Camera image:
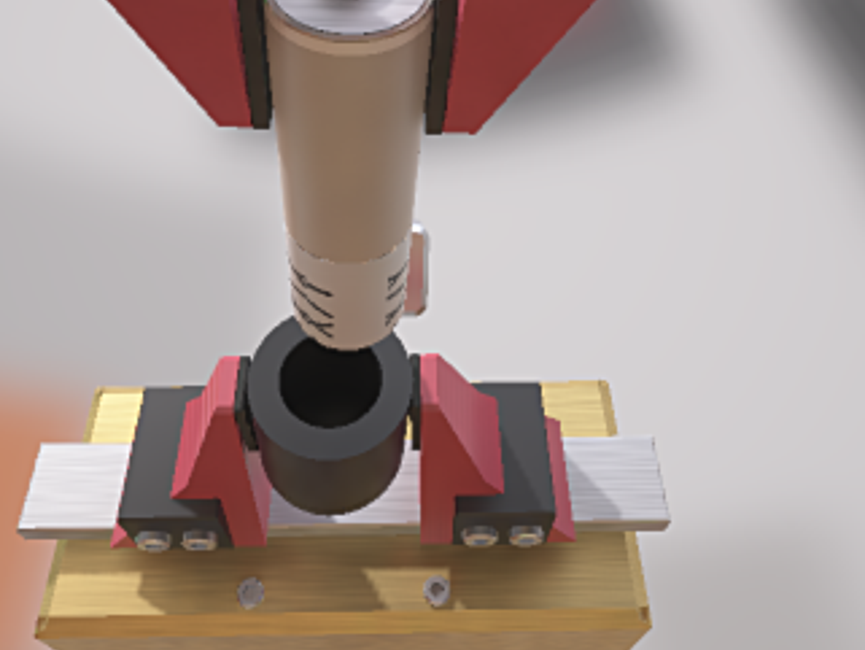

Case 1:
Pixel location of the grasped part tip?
(348, 299)

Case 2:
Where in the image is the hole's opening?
(330, 377)

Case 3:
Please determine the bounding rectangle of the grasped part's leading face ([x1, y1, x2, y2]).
[292, 253, 404, 350]

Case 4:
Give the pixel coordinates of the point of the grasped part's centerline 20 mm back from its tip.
(348, 204)

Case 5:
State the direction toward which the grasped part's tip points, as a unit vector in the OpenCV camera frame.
[-0.06, 0.65, 0.76]

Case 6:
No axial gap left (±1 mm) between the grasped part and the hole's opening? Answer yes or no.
No

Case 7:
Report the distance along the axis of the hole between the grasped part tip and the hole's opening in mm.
22 mm

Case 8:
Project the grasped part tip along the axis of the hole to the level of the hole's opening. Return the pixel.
(348, 378)

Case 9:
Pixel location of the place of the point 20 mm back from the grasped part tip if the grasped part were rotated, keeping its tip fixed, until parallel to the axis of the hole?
(348, 204)

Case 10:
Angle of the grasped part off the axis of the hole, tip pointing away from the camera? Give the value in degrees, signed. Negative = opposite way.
0

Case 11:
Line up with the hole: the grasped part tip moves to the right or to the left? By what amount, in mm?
3 mm left

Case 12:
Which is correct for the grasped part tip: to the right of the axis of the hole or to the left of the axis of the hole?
Right
